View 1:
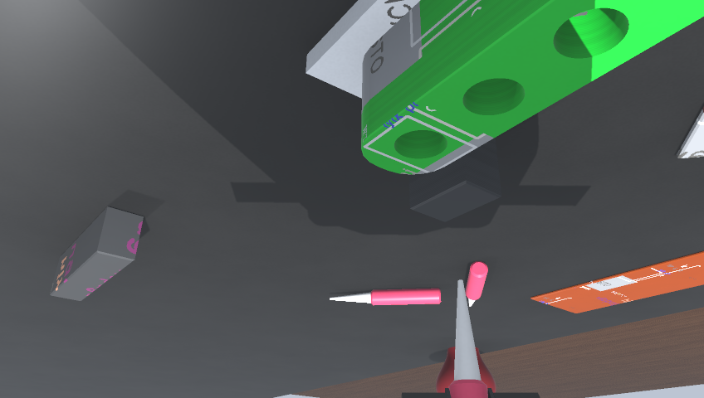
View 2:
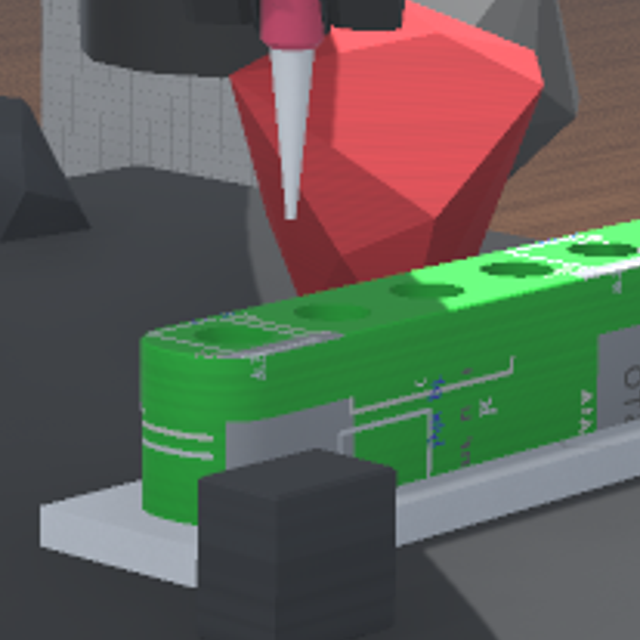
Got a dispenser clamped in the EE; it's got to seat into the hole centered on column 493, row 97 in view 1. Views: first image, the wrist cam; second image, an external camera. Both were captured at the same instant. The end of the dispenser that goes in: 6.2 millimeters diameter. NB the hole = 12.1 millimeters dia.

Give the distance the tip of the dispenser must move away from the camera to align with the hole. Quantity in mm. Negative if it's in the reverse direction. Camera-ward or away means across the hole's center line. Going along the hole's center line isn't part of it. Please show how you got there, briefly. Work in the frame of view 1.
View 1: tip at [460, 280], hole at [493, 97]
View 2: tip at [291, 218], hole at [332, 312]
Let g be the gap along the axis, d the offset away from view 1's camera, and s the offset to the right in view 1
s ≈ -10.6 mm
In view 1 it looks 43.5 mm out along the axis: 0.81 g + 0.59 d + 0.03 s = 43.5
In view 2 it looks 13.1 mm out along the axis: 0.98 g - 0.22 d + 0.02 s = 13.1
Solving: g = 23.1 mm, d = 42.5 mm
Answer: -42.5
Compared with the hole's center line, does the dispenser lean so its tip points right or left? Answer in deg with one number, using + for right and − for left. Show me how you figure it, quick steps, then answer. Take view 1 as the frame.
Tip at [460, 280]
20 mm back along its center line: [466, 362]
If it were straight, that would be at [466, 362]
The difference has a component of 0.0 px right
At about 4.35 px/mm, that's 0.0 / 4.35 = 0.0 mm
Its tail end leans asin(0.0 / 20) = 0° that way
Answer: 0
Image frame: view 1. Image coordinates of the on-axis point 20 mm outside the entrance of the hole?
[503, 185]
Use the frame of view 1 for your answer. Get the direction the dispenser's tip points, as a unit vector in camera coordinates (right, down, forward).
[0.02, -0.89, 0.46]
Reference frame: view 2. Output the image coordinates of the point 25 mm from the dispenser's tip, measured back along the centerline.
[292, 42]
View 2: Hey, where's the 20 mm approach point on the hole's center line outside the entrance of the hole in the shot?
[333, 182]
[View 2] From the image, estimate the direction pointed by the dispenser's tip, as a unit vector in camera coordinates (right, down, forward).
[0.00, 0.96, 0.27]
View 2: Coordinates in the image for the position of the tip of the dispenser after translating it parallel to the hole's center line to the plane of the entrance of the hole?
[289, 378]
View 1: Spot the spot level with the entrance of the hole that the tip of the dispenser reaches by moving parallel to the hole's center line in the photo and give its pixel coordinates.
[454, 198]
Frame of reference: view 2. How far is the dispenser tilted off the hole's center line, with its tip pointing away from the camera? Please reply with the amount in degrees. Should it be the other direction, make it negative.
0
